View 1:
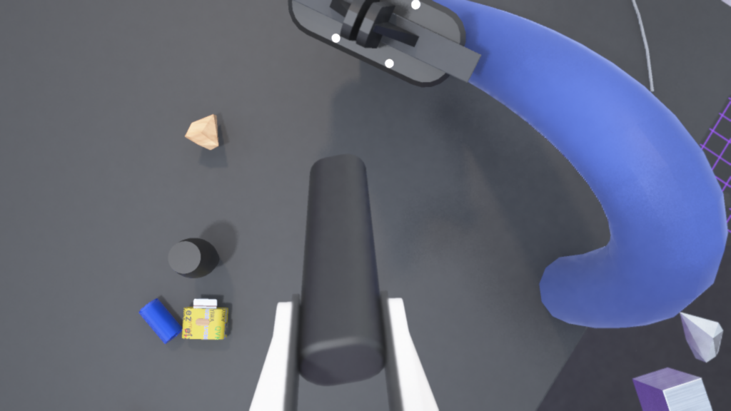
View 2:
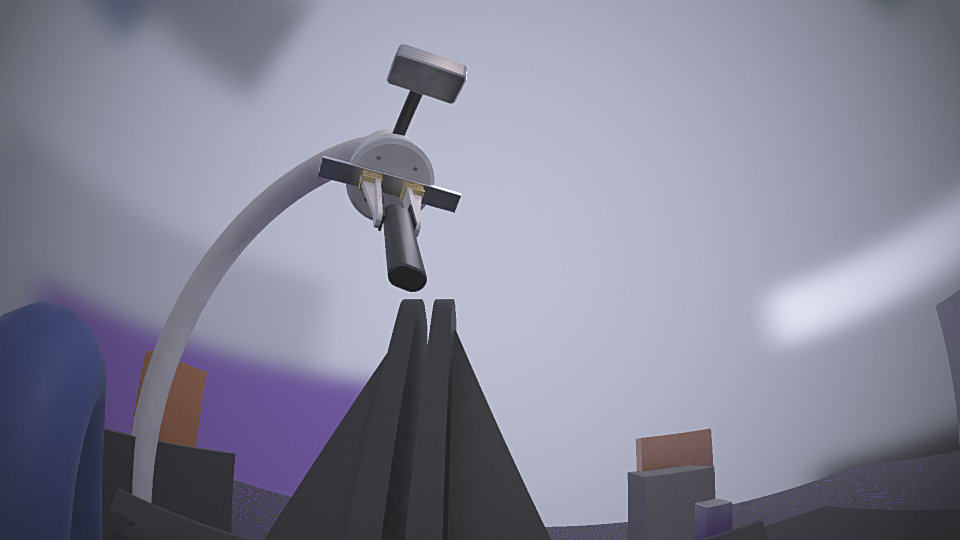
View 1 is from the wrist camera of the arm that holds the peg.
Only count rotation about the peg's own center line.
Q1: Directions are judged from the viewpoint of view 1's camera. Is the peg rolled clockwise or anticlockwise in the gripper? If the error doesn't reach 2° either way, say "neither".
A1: anticlockwise
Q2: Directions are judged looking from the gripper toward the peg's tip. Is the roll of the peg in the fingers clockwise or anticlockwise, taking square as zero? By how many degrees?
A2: anticlockwise, 10.6°
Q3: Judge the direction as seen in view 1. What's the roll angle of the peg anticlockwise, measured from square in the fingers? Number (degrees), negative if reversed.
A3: 10.6
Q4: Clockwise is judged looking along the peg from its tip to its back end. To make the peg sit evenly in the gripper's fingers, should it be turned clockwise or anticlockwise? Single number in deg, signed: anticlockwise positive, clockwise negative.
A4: 10.6
